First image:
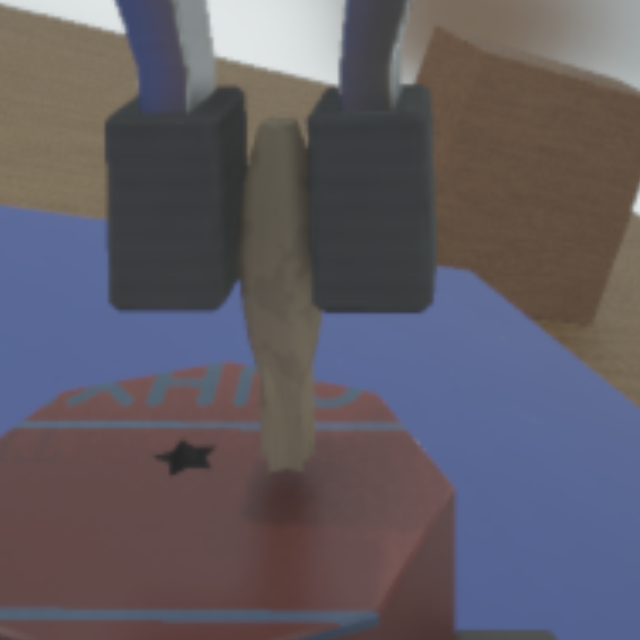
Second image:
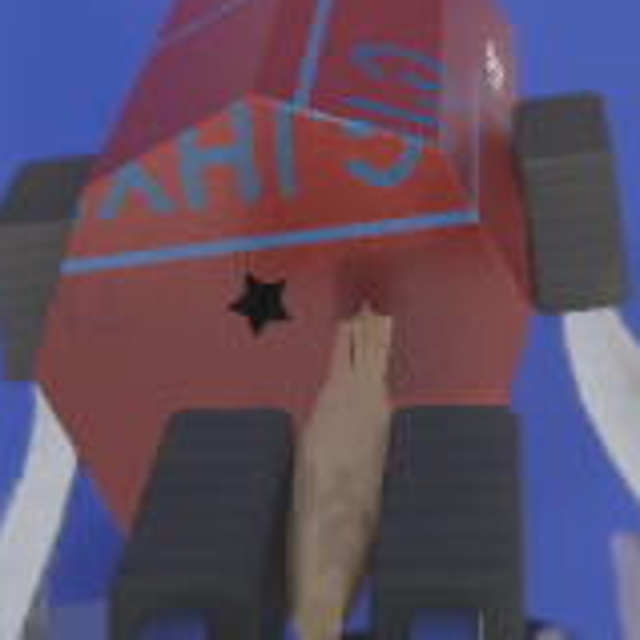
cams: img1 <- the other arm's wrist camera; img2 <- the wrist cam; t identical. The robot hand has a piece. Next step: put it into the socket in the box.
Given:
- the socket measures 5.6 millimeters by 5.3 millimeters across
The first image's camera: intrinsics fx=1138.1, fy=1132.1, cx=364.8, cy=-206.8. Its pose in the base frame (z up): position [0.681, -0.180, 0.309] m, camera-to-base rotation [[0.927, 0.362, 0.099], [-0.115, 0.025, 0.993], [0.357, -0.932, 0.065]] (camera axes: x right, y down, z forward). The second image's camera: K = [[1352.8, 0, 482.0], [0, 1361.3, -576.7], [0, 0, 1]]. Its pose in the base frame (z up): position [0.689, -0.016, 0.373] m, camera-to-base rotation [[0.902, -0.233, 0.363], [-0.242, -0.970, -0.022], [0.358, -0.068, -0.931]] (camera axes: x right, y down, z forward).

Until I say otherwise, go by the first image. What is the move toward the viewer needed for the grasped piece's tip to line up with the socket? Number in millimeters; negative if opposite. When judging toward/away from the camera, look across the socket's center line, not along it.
-3.3
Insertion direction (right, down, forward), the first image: [0.00, 1.00, -0.03]
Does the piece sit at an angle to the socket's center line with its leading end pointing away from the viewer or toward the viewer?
Toward
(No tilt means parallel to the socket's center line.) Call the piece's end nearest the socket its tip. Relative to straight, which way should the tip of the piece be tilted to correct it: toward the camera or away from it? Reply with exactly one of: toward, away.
away
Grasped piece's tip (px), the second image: [367, 327]
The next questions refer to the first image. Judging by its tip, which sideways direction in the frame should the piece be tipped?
Left
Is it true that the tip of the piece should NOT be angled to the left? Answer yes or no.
no
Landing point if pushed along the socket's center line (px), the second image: [368, 318]
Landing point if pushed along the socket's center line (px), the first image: [287, 474]
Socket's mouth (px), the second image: [261, 303]
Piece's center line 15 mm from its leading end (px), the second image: [343, 470]
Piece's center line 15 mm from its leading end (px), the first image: [282, 271]
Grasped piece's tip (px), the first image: [287, 460]
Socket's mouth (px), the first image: [186, 457]
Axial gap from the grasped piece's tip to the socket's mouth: 1.1 mm
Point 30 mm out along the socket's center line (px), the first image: [188, 93]
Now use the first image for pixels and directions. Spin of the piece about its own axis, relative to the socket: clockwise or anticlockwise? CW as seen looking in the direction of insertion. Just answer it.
Clockwise
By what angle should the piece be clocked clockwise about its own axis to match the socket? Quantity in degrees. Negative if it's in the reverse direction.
-17
